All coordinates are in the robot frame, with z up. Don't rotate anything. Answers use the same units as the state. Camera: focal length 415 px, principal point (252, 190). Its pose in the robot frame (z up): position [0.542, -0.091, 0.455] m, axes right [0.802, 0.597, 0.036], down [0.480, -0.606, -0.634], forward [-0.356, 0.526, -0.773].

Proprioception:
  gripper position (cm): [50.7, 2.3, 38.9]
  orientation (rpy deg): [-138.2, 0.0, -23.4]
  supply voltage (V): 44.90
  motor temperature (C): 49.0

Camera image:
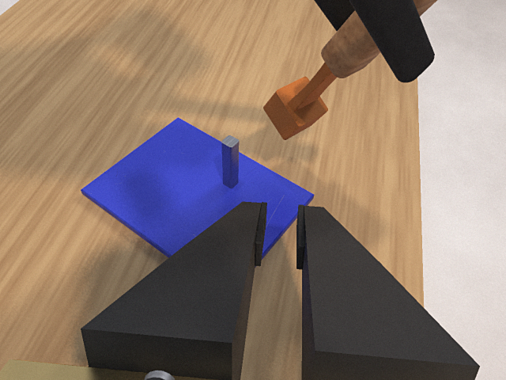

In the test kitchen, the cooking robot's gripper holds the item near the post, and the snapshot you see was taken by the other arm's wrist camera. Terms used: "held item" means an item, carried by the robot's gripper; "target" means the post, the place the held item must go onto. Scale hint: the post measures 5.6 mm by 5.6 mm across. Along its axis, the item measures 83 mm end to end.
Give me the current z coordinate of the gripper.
38.9
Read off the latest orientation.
[-138.2, 0.0, -23.4]
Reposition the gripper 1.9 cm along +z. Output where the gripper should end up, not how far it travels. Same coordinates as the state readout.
[50.7, 2.3, 40.8]
